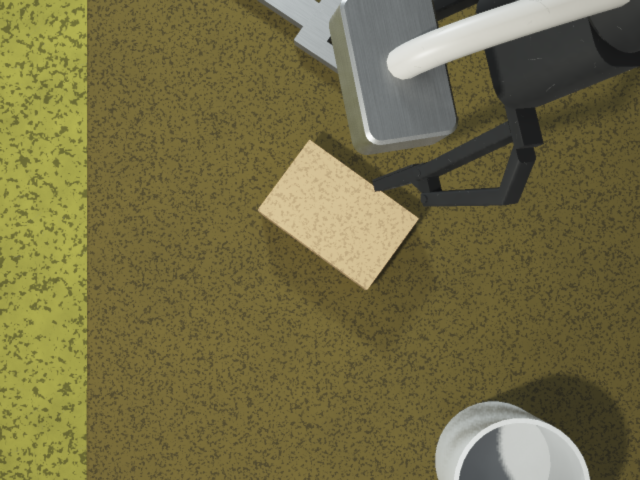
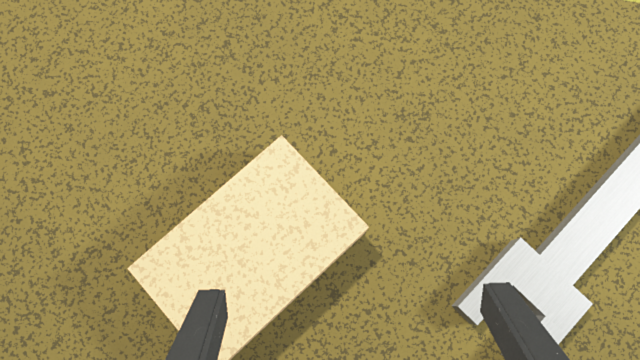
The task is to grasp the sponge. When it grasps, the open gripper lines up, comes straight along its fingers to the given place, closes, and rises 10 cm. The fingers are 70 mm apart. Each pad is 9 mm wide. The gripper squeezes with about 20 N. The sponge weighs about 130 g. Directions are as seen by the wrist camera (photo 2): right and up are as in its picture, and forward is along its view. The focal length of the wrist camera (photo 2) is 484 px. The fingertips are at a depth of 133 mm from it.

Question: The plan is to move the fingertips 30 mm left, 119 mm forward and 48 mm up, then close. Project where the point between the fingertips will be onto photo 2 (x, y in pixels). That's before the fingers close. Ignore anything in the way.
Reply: (281, 152)

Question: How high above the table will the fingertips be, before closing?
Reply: 16 mm

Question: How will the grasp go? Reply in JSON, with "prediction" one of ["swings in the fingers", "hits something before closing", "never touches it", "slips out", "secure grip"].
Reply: {"prediction": "slips out"}

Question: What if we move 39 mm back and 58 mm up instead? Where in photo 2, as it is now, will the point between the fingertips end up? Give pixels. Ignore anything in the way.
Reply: (368, 50)

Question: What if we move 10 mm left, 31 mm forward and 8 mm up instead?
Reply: (317, 254)
